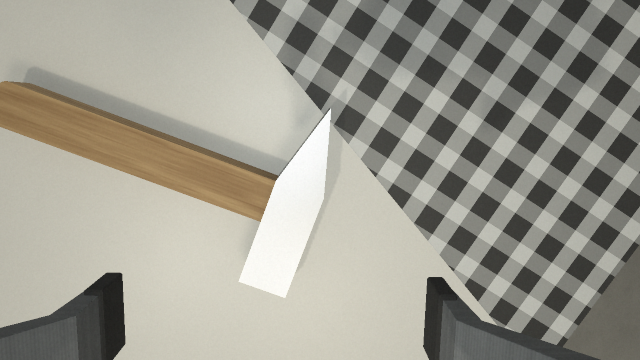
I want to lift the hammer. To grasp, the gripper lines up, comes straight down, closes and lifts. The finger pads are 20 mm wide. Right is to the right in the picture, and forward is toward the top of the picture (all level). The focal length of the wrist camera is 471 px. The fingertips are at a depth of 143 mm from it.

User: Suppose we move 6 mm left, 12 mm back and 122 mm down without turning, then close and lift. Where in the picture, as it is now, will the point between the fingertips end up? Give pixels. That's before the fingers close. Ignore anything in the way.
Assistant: (282, 238)

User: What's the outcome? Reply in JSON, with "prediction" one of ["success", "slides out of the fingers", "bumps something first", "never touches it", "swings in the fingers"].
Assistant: {"prediction": "success"}
